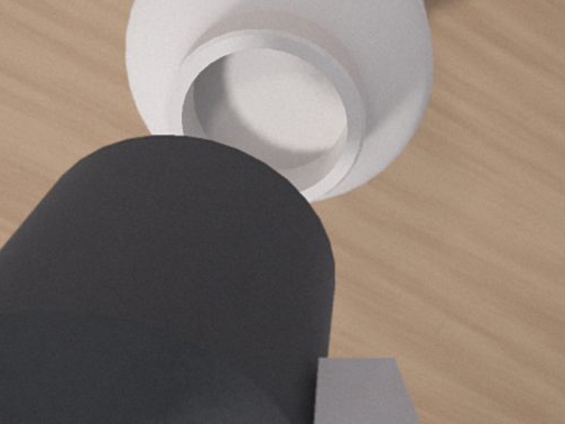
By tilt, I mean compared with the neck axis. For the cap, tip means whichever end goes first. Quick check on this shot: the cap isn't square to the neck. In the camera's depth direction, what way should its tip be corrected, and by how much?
Toward the camera, 2°
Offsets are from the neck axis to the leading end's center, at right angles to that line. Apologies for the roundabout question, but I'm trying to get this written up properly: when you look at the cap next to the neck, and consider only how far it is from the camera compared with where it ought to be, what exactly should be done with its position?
Move it closer to the camera
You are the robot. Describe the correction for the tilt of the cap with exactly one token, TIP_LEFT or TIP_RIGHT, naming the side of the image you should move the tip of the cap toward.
TIP_LEFT
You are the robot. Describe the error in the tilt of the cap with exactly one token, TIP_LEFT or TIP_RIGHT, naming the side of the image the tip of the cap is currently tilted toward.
TIP_RIGHT
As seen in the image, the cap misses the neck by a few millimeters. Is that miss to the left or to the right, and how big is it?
To the left, 5 mm
